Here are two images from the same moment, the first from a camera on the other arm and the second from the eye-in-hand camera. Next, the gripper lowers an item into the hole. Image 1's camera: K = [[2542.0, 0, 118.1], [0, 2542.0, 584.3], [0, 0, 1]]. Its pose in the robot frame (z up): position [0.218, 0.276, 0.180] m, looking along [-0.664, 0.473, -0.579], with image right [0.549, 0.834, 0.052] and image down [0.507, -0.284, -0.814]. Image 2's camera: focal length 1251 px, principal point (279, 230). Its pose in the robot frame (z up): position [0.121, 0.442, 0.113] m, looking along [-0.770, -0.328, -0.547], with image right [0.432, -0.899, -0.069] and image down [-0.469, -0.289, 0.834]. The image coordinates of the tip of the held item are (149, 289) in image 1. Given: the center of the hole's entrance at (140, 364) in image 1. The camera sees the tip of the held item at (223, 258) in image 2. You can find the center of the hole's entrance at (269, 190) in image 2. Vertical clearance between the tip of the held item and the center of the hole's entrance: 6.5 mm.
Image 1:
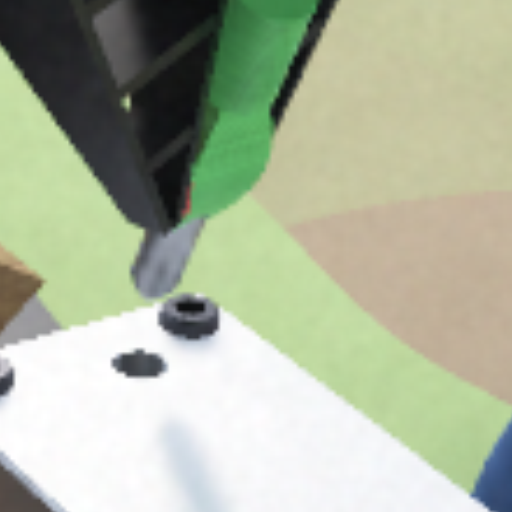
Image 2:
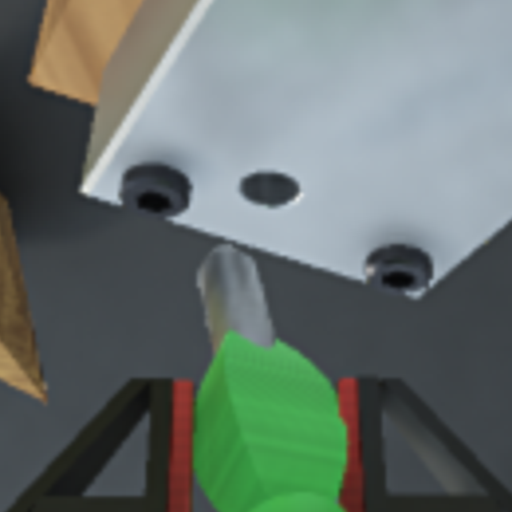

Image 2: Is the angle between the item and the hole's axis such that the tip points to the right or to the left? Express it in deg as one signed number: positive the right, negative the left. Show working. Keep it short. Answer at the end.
Tip at (223, 258)
20 mm back along its center line: (261, 412)
If it were straight, that would be at (199, 471)
The difference has a component of 55.2 px to the right
At about 12.94 px/mm, that's 55.2 / 12.94 = 4.3 mm
Its tail end leans asin(4.3 / 20) = 12° that way, so its tip points to the left
Answer: -12
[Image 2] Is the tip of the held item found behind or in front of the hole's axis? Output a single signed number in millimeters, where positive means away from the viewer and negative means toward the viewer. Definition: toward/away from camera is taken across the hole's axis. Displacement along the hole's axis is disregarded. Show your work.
Image 2: tip at (223, 258), hole at (269, 190)
Image 1: tip at (149, 289), hole at (140, 364)
Let g be the gap along the axis, d the offset away from image 2's camera, and s the offset to the right in image 2
s ≈ -3.5 mm
In image 2 it looks 6.3 mm out along the axis: 0.82 g + 0.57 d + 0.01 s = 6.3
In image 1 it looks 0.4 mm across the axis (right is positive): -0.84 d - 0.55 s = 0.4
Solving: g = 6.5 mm, d = 1.8 mm
Answer: 1.8
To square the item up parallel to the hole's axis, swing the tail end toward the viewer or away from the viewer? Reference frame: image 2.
Away
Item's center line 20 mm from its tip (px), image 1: (201, 165)
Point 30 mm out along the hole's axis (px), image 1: (158, 91)
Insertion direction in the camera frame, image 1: [-0.05, 0.81, 0.58]
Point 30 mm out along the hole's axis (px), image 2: (241, 509)
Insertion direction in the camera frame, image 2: [0.07, -0.83, 0.55]
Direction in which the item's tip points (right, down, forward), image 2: [-0.18, -0.56, 0.81]
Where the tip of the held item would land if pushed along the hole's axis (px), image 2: (230, 197)
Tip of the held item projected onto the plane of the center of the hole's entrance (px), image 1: (145, 345)
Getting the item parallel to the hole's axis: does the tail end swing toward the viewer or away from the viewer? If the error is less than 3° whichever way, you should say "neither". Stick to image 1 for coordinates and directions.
Away
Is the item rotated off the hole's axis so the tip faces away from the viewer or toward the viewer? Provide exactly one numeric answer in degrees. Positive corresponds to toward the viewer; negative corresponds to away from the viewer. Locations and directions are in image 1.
-23
